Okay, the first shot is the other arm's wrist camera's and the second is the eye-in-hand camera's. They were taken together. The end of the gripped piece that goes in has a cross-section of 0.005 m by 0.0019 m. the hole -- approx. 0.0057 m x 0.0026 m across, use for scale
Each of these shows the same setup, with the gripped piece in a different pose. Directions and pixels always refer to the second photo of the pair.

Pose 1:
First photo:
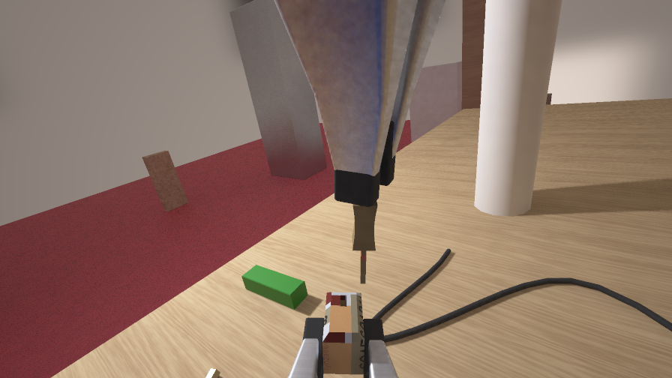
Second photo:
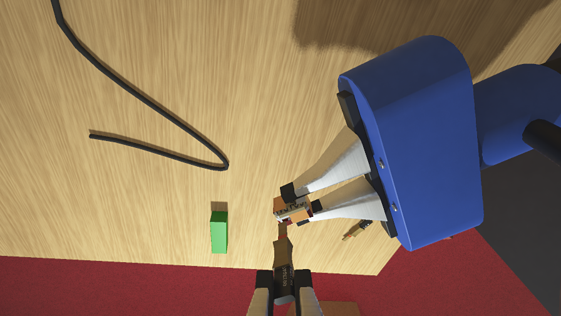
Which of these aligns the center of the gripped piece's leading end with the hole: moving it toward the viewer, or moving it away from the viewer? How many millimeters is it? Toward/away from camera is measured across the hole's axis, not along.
6.5 mm away

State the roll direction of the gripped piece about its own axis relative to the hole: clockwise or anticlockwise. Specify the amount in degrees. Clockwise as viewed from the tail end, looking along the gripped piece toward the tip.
0°

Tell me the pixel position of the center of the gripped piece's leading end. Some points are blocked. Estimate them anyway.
x=282, y=223

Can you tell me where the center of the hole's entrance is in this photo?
x=286, y=219

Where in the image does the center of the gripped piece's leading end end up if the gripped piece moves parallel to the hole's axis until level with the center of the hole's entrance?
x=282, y=212

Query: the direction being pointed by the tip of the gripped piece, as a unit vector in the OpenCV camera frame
[-0.01, -0.47, 0.88]

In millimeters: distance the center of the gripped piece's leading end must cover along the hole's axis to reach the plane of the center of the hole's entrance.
10.5 mm

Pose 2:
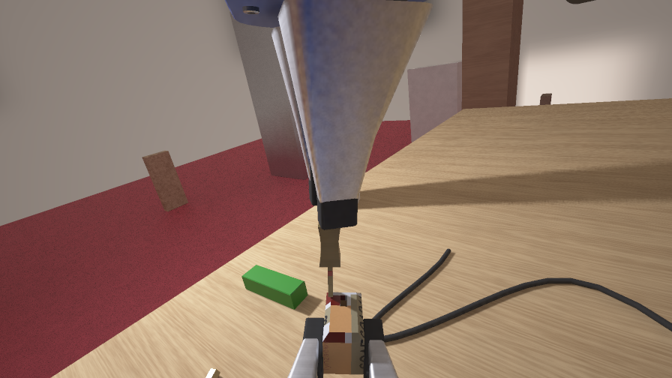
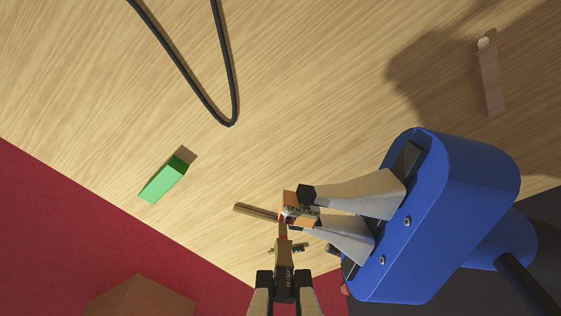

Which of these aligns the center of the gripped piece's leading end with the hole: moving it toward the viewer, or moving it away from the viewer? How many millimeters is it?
3.8 mm toward

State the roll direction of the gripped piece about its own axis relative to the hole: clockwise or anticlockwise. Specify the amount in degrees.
2° anticlockwise

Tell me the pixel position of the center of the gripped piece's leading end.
x=282, y=223

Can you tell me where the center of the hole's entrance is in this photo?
x=291, y=218

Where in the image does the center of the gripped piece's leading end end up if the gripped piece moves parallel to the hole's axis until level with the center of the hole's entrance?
x=282, y=223

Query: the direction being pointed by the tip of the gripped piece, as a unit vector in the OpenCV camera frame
[-0.01, -0.46, 0.89]

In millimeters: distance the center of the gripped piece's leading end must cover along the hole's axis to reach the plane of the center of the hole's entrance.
0.2 mm

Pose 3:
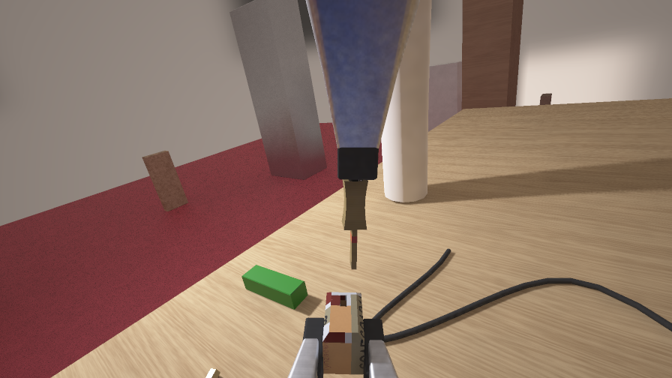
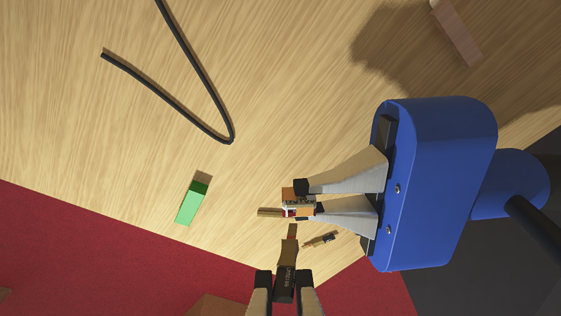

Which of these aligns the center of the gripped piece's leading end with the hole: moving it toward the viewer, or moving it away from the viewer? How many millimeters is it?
3.4 mm away

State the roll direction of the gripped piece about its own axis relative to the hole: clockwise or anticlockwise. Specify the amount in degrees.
6° anticlockwise

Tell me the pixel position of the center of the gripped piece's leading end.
x=293, y=224

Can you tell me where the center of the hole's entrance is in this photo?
x=292, y=211

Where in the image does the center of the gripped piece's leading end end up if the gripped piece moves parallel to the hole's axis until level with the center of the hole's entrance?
x=292, y=207

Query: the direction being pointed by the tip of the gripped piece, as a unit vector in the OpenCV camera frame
[0.15, -0.45, 0.88]

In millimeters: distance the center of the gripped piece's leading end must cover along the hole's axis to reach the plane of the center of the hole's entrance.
16.5 mm

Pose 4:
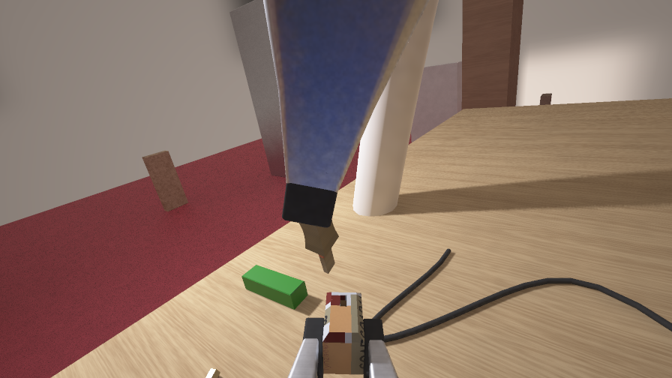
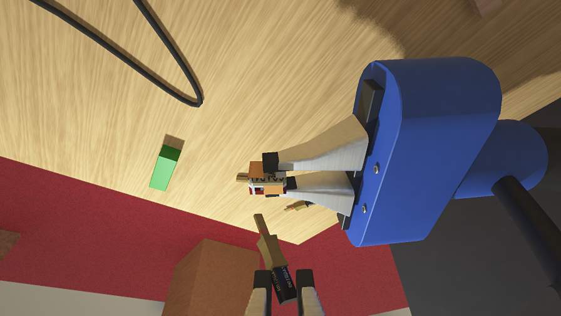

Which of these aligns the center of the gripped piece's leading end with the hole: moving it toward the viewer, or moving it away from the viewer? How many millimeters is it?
5.3 mm toward

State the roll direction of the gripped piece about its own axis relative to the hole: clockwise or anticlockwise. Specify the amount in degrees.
30° clockwise

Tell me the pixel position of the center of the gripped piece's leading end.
x=257, y=214

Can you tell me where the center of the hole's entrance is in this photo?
x=259, y=189

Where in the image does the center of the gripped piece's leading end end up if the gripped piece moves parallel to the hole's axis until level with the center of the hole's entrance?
x=259, y=195

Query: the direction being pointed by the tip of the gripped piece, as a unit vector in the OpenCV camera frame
[-0.37, -0.66, 0.65]

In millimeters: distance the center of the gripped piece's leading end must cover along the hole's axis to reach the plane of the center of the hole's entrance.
15.2 mm

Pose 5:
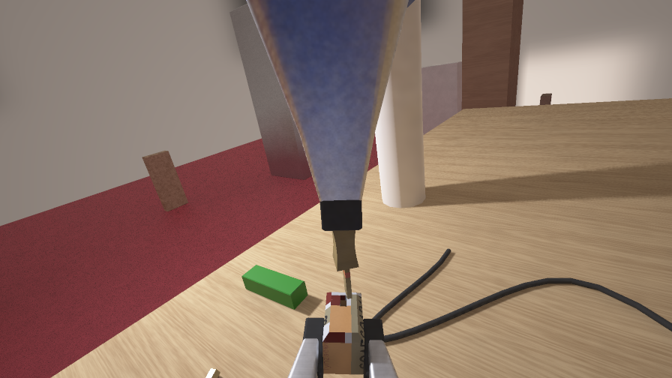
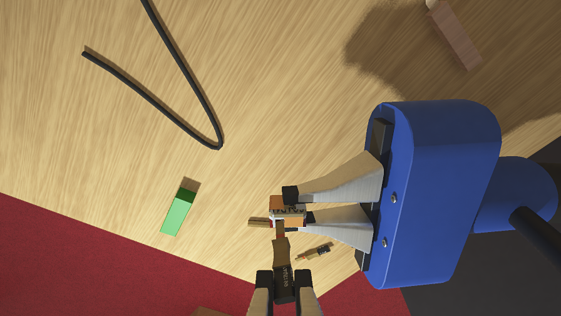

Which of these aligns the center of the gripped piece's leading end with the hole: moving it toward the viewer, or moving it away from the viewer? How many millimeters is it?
1.8 mm away

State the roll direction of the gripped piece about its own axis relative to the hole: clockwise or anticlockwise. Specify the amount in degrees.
12° anticlockwise

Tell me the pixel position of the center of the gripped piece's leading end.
x=279, y=222

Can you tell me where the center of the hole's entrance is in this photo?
x=279, y=221

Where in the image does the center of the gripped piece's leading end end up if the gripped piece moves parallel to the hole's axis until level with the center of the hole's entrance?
x=279, y=218

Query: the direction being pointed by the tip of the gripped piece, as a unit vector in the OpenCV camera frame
[-0.05, -0.49, 0.87]

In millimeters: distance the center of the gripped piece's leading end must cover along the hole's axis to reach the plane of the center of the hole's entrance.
3.2 mm
